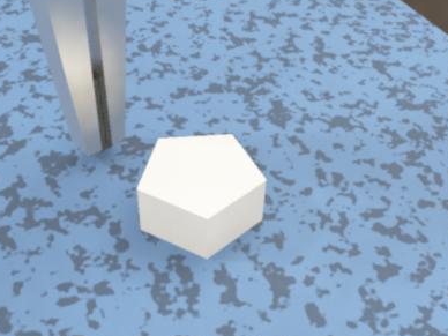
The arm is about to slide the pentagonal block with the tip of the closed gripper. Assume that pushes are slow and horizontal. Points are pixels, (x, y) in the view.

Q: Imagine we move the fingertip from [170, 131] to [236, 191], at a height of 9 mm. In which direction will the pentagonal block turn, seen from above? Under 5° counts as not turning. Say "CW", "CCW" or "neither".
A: CW
